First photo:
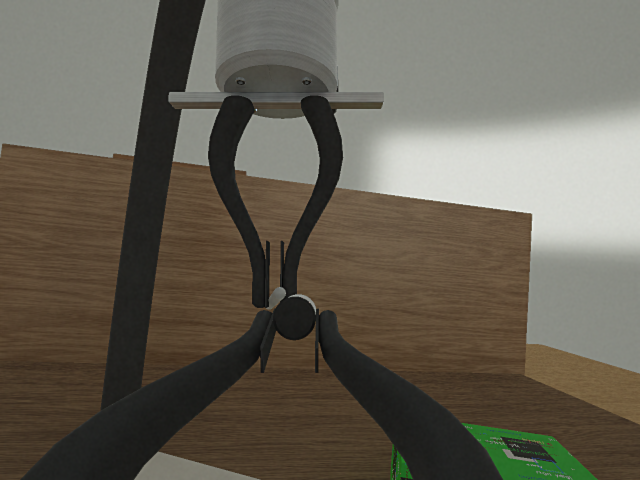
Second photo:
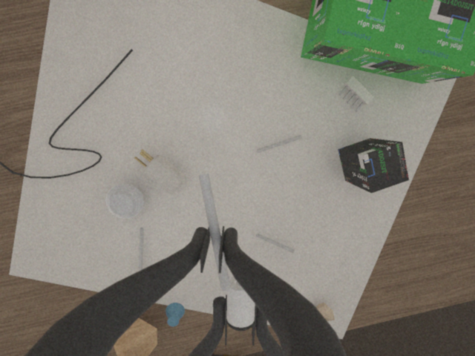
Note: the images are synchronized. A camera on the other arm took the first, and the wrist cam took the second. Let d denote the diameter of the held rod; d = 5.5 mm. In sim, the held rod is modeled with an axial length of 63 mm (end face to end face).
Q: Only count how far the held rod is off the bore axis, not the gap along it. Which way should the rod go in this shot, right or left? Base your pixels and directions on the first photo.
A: It should go right.
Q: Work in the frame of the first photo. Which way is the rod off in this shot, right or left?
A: It's off to the left.
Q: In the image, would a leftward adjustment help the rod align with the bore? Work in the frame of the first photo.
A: No
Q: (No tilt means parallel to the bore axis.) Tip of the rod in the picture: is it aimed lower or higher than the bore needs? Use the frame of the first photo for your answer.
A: higher
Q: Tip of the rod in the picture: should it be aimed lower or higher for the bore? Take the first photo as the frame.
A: lower
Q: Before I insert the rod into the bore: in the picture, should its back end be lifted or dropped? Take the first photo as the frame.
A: Lifted
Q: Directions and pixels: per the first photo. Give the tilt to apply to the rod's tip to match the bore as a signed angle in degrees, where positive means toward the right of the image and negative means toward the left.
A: -12°
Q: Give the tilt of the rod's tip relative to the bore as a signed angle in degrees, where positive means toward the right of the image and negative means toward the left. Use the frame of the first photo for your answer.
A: +12°
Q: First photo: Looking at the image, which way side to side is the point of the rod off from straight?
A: Right
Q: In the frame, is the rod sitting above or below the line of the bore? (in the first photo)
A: Above
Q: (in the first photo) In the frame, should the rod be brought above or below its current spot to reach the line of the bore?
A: Below
